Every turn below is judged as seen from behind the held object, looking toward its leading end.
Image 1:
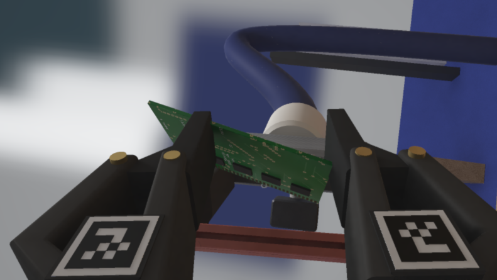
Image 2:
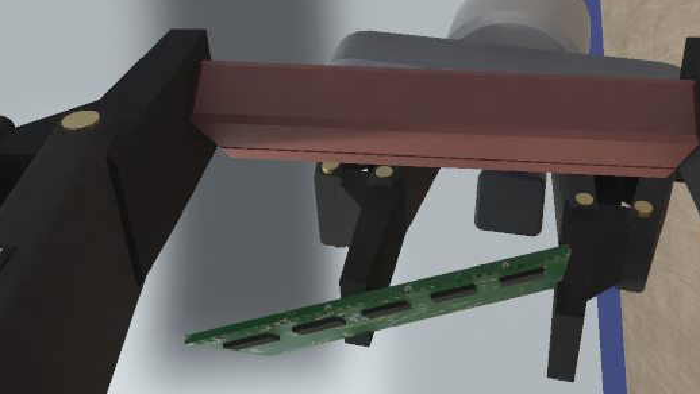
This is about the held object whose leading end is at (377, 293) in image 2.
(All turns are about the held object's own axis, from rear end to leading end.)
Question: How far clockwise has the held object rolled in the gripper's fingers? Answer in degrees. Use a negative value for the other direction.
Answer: 21
